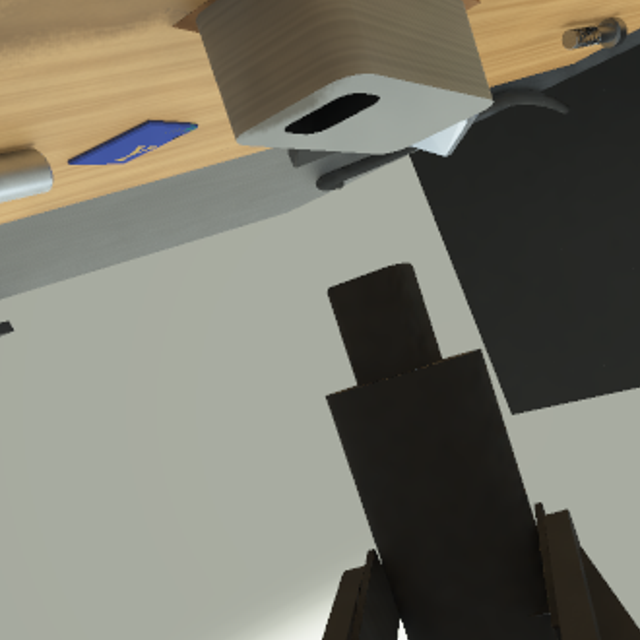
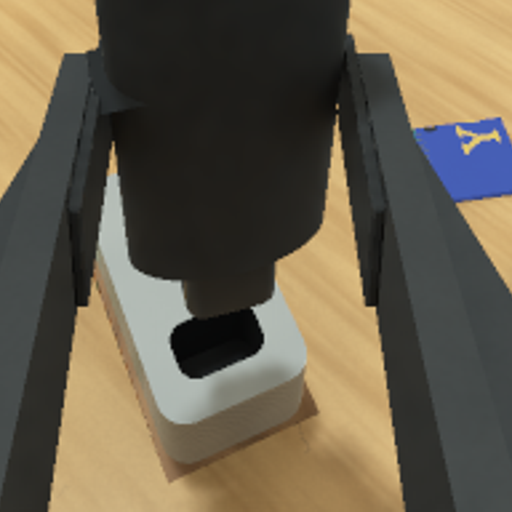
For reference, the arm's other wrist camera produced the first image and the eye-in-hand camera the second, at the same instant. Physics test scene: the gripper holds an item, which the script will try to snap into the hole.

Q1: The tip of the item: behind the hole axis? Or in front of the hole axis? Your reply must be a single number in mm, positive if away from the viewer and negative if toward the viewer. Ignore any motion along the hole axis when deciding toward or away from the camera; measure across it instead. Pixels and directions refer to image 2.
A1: -3.0
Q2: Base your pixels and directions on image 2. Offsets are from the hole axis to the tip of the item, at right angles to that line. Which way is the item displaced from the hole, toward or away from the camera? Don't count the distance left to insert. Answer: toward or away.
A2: toward
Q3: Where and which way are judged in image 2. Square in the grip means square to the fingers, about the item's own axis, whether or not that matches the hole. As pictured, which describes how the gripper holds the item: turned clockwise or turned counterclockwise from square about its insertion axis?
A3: It's held turned counterclockwise from square.
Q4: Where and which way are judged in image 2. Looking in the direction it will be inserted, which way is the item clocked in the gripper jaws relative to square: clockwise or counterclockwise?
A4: Counterclockwise
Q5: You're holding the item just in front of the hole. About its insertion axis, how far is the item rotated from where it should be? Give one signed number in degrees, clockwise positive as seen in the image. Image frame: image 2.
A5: +9°
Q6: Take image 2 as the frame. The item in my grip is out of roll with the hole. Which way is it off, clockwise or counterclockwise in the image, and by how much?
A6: Clockwise, by 9°.
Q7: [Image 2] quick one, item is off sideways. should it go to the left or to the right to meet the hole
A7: to the left
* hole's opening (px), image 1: [331, 114]
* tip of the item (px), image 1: [368, 275]
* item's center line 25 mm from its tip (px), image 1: [418, 427]
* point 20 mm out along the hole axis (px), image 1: [372, 238]
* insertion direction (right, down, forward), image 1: [-0.30, -0.95, -0.11]
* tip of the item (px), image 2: [227, 287]
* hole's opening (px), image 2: [216, 338]
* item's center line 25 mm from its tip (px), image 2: [227, 202]
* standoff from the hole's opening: 25.6 mm
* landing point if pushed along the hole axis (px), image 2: [227, 357]
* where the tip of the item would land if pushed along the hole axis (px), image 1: [315, 113]
